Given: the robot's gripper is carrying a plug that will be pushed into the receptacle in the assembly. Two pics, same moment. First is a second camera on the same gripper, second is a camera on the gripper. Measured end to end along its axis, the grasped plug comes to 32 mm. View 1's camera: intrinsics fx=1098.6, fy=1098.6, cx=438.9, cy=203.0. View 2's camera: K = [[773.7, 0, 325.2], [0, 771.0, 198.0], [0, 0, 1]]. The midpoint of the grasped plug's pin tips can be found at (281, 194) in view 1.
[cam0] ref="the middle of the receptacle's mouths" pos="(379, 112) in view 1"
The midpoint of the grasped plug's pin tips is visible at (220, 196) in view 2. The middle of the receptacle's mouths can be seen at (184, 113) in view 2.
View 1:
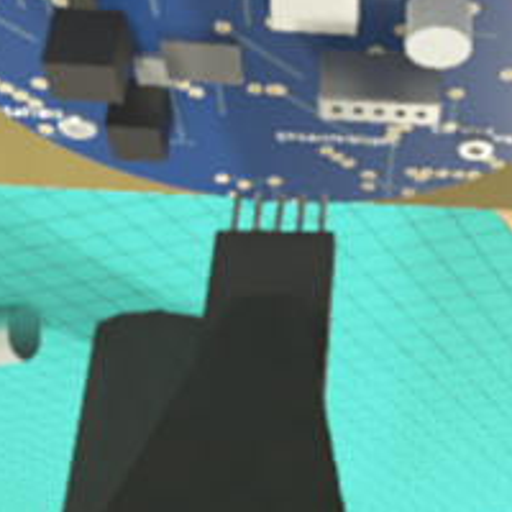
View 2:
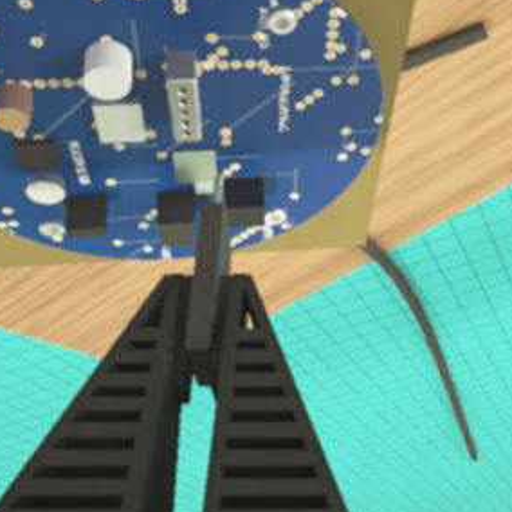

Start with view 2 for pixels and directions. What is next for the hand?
Swing the plug's rear end 7 deg to the right, pivoting on its tip. Turn it 4 deg clockwise, as seen from its rear end. Shift the plug 5.5 mm to the left and 11.0 mm nearer to the camera. Then guide it straight in.
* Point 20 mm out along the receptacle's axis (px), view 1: (373, 260)
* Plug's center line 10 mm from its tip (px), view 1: (273, 264)
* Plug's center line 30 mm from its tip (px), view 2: (204, 357)
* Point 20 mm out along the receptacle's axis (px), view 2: (186, 210)
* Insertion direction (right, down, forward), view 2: [-0.12, -0.80, 0.59]
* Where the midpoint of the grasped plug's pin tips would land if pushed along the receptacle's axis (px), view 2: (218, 155)
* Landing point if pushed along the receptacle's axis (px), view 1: (287, 131)

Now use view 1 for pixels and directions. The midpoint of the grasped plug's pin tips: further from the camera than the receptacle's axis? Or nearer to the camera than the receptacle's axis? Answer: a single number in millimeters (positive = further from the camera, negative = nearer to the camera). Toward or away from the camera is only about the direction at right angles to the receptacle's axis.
5.6

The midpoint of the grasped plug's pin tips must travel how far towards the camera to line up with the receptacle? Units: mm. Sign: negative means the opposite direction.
5.6
